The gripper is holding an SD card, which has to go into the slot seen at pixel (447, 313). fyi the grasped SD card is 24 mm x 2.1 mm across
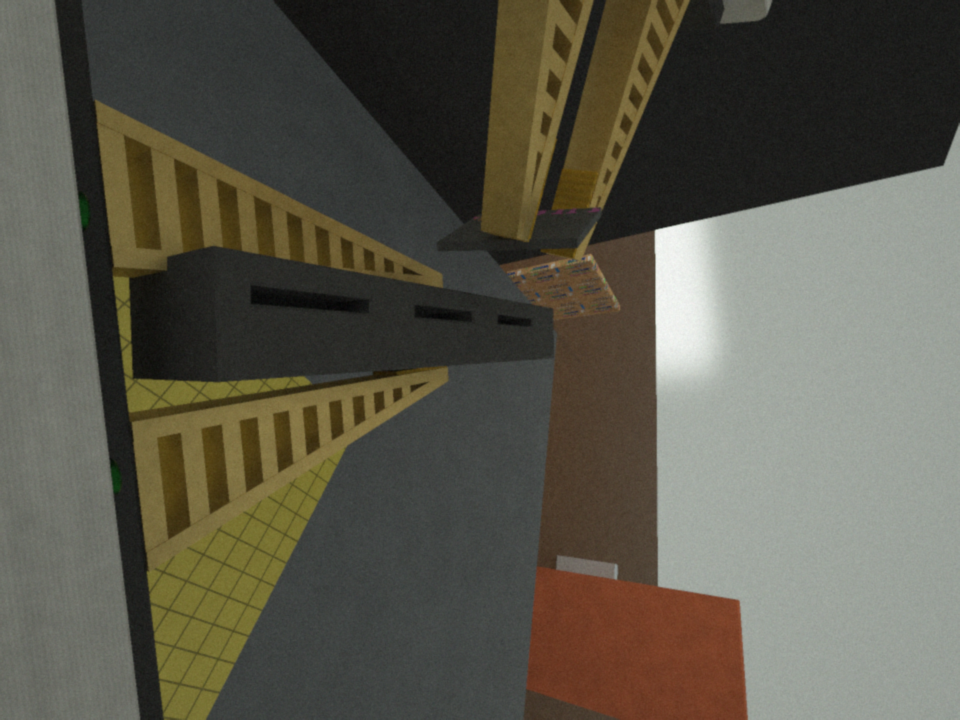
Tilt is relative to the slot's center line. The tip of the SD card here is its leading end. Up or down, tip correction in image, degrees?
Down 6°

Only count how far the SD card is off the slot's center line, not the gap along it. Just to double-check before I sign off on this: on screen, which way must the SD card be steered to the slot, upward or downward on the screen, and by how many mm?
Downward, 19.5 mm

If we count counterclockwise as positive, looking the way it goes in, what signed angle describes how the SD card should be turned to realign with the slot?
-29°

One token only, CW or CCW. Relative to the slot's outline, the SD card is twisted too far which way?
CCW

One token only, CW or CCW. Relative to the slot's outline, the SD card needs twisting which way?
CW

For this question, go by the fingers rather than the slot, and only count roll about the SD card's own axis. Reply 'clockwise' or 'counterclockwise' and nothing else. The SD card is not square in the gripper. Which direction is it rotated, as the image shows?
counterclockwise

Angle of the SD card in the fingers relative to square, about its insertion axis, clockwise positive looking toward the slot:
-28°

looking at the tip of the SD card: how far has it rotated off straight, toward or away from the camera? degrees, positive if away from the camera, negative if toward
-5°

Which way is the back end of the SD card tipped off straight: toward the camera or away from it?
The back end is tipped away from the camera.

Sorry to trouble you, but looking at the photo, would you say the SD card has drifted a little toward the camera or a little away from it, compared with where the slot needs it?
away

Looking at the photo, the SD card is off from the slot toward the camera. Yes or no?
No

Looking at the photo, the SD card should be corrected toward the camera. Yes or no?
Yes
